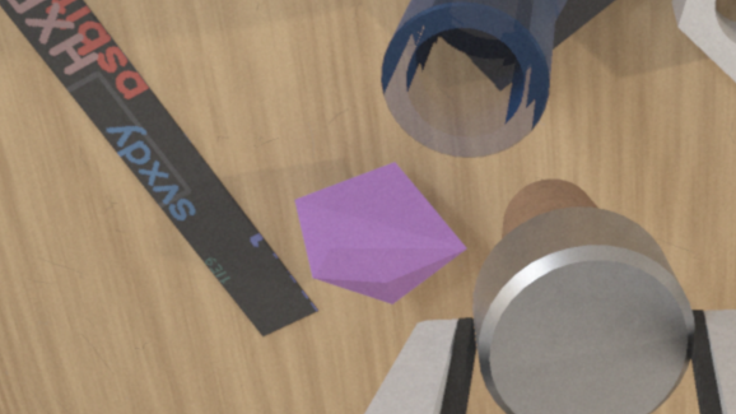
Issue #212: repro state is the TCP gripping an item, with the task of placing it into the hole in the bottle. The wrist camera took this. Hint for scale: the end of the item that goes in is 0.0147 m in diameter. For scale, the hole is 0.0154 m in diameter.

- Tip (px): [549, 222]
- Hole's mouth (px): [465, 83]
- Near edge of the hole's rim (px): [472, 28]
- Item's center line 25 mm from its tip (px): [584, 332]
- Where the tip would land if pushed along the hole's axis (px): [553, 158]
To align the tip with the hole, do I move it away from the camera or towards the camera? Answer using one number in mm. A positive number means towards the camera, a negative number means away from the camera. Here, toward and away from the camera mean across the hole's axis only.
+8.8
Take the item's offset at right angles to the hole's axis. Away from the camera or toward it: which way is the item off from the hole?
away
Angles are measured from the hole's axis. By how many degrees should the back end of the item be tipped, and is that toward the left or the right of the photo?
8.3°, toward the left.
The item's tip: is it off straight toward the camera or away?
Away, by 7.2°.
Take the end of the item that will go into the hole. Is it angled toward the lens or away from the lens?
Away from the lens
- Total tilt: 11.0 deg
